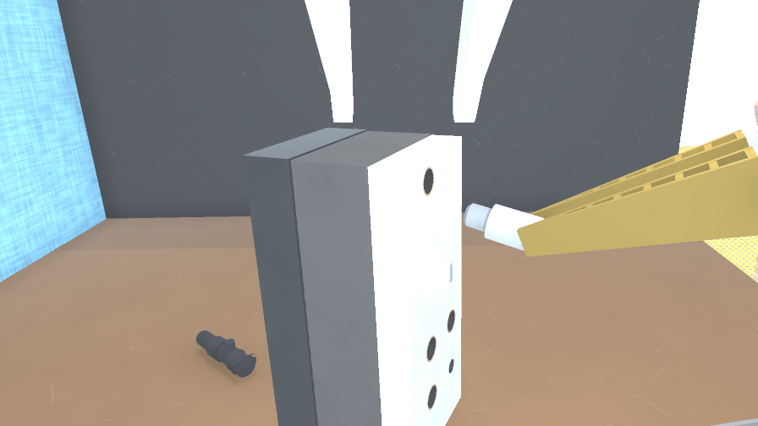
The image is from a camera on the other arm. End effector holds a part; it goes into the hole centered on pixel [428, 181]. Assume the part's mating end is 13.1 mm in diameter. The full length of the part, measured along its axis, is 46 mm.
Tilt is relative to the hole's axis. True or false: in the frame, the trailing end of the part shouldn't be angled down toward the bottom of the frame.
True

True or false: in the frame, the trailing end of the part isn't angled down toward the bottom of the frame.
False

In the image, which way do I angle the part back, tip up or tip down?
Tip down

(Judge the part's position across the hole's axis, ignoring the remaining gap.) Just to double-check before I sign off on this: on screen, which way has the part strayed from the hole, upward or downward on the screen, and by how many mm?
Downward, 15.0 mm

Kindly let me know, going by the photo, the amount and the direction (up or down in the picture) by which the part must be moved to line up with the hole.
Up, 15.0 mm

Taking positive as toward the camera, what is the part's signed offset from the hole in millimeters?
-25.1 mm
